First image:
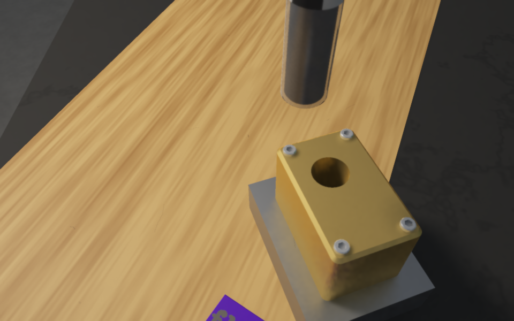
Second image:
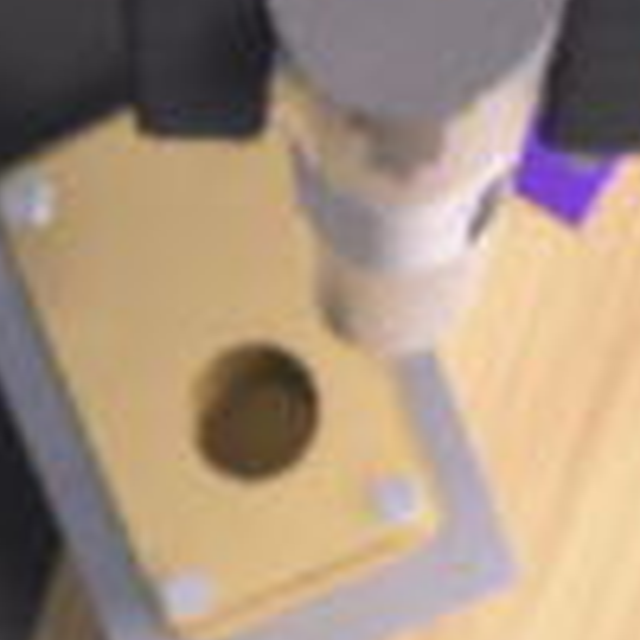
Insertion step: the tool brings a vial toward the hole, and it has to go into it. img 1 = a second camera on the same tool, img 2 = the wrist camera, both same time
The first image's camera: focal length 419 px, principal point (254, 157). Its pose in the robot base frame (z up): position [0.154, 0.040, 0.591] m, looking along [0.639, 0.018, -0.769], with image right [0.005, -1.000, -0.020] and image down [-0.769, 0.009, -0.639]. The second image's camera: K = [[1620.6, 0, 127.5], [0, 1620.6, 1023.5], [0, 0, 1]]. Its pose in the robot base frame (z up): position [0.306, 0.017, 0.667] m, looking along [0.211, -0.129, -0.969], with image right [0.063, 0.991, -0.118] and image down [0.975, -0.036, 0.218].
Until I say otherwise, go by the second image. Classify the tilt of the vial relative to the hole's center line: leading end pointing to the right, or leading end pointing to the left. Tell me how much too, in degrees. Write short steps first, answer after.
Leading end at (392, 269)
50 mm back along its center line: (406, 106)
If it were straight, that would be at (421, 103)
The difference has a component of 14.7 px to the left
At about 14.4 px/mm, that's 14.7 / 14.4 = 1.0 mm
Its top leans asin(1.0 / 50) = 1° that way, so its leading end points to the right
So: right, 1 degree
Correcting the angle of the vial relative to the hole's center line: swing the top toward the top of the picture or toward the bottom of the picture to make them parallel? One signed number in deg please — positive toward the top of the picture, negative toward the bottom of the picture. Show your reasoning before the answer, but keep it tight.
Leading end at (392, 269)
50 mm back along its center line: (406, 106)
If it were straight, that would be at (421, 103)
The difference has a component of 2.2 px toward the bottom of the picture
At about 15.63 px/mm, that's 2.2 / 15.63 = 0.1 mm
Its top leans asin(0.1 / 50) = 0° that way
So: 0
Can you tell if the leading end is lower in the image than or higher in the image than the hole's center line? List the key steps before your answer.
Leading end at (392, 269), hole at (254, 412)
Gap along the axis ≈ 52.3 mm
Pushed straight in, it lands at (376, 362)
Its miss has a component of 48.1 px toward the top of the picture
Scale that way ≈ 8.02 px/mm
Offset = 48.1 / 8.02 = 6.0 mm
So: higher
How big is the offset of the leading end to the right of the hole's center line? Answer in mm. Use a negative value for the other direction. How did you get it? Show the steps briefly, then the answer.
Leading end at (392, 269), hole at (254, 412)
Gap along the axis ≈ 52.3 mm
Pushed straight in, it lands at (376, 362)
Its miss has a component of 121.7 px to the right
Scale that way ≈ 7.6 px/mm
Offset = 121.7 / 7.6 = 16.0 mm
So: 16.0
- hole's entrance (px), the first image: (330, 172)
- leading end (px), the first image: (303, 94)
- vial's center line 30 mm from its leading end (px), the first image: (312, 19)
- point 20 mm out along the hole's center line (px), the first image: (336, 143)
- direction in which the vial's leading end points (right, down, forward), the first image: [0.00, 0.64, 0.77]
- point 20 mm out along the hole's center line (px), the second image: (246, 388)
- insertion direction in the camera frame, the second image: [0.12, -0.22, 0.97]
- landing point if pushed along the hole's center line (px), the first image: (295, 180)
